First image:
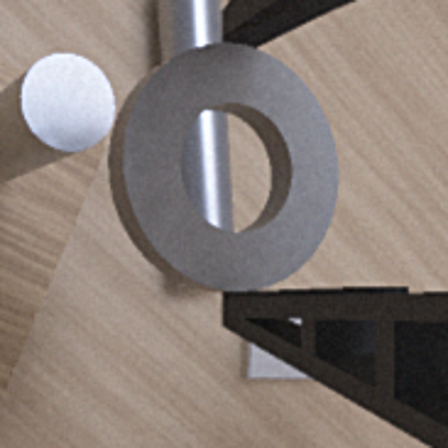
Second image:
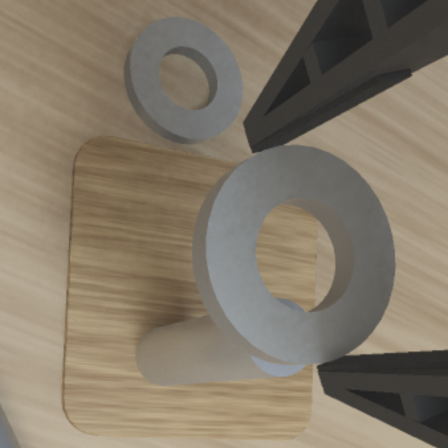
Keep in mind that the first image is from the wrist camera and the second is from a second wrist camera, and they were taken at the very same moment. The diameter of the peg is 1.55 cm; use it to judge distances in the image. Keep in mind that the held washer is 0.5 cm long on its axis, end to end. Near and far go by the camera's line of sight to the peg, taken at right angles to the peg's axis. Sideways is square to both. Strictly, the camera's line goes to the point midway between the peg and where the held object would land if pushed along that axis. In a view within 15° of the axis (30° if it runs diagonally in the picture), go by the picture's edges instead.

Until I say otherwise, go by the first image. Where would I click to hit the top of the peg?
[69, 102]
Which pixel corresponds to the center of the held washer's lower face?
[218, 173]
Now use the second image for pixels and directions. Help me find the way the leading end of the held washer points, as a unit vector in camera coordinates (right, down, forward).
[-0.48, 0.00, 0.88]
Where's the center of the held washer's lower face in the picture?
[289, 260]
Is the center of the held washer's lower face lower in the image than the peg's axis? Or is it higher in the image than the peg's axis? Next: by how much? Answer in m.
Higher, 0.0127 m
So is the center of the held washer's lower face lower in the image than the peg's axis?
No
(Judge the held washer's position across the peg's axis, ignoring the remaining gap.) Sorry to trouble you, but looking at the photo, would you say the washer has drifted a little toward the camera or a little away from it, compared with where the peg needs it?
toward
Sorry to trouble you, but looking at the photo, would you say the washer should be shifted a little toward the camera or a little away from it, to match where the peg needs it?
away
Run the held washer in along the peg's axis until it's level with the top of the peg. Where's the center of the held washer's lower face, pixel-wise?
[208, 286]
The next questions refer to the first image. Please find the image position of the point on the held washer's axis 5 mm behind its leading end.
[236, 168]
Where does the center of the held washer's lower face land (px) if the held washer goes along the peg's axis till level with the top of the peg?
[135, 193]
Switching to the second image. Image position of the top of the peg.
[281, 337]
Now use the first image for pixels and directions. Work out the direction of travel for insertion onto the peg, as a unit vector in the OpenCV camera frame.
[-0.45, -0.02, 0.89]
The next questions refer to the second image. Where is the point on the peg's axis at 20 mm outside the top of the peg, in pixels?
[337, 328]
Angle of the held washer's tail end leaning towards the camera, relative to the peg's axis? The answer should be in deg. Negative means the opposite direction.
1
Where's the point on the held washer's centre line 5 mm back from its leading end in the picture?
[305, 255]
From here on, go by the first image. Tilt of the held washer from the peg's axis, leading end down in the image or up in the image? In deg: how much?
Down, 1°
